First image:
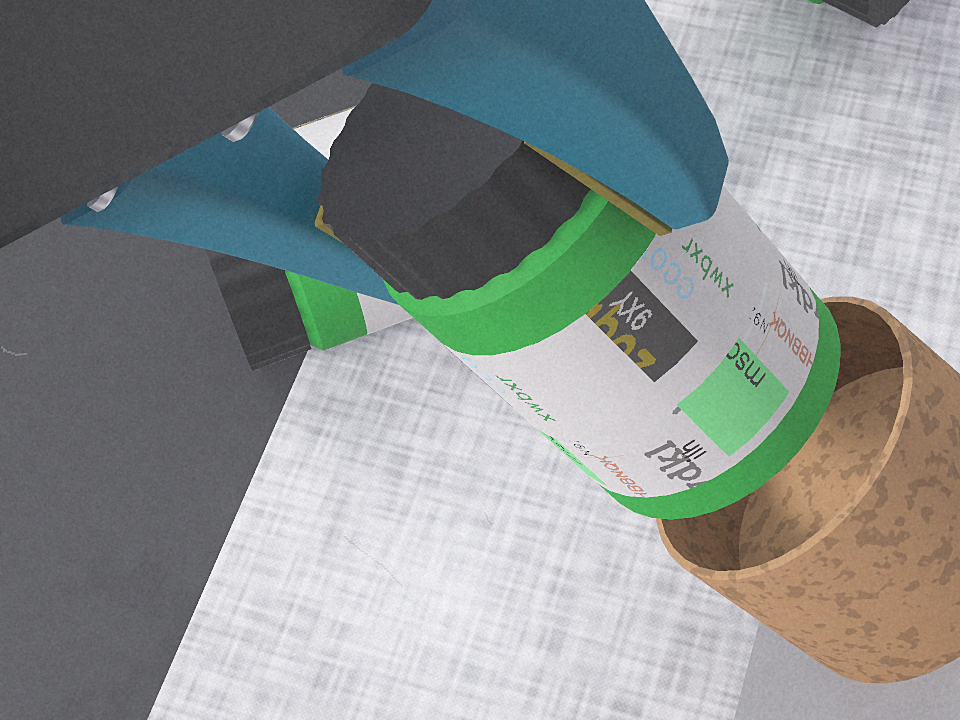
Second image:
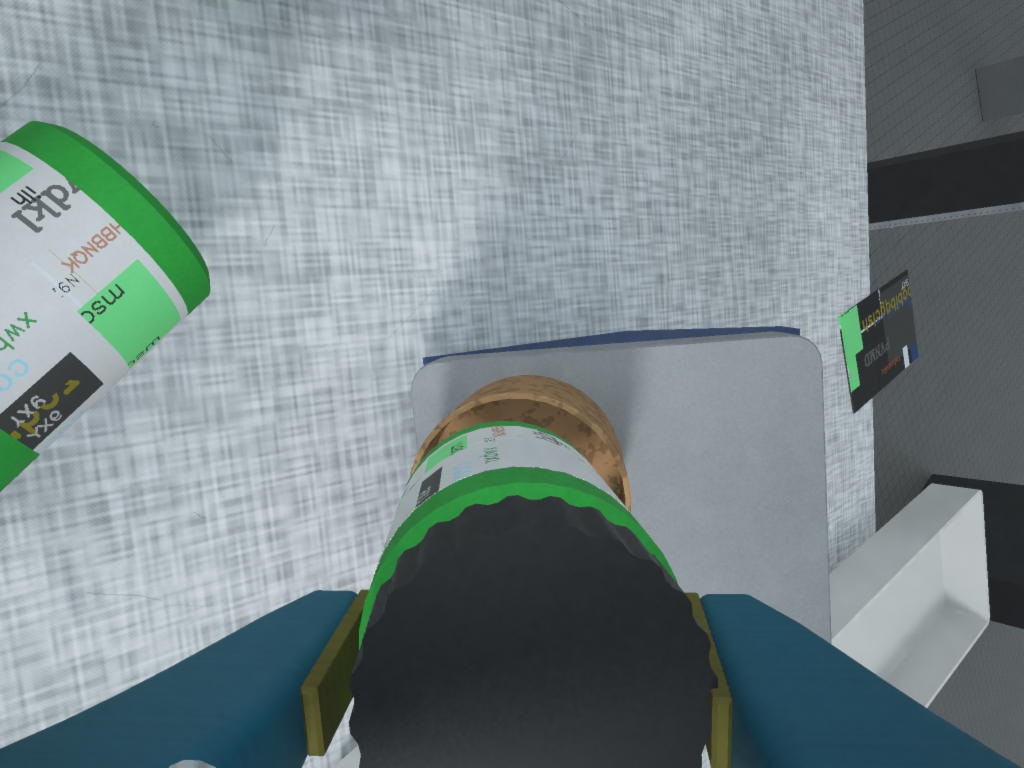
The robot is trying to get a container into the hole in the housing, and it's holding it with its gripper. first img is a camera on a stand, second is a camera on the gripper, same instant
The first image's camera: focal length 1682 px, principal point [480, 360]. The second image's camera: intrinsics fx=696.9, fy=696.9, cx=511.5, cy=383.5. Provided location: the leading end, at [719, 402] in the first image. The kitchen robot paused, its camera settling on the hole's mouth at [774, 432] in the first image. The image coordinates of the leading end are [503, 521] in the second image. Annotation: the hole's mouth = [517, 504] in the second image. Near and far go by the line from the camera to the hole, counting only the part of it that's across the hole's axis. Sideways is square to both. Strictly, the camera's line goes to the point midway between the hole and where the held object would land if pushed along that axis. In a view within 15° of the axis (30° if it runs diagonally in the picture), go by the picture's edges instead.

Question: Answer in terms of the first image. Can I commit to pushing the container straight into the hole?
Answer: Not yet. Swing the container's rear end 6° toward the bottom of the picture and 7° to the far side, pivoting on its leading end. Then guide it straight in.
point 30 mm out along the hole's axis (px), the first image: [638, 326]
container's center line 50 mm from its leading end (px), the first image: [518, 196]
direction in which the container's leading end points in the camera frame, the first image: [0.61, 0.55, 0.57]
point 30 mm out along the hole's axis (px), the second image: [501, 555]
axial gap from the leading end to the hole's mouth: 10.2 mm
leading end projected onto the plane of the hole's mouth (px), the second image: [508, 507]
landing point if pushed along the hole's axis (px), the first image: [764, 436]
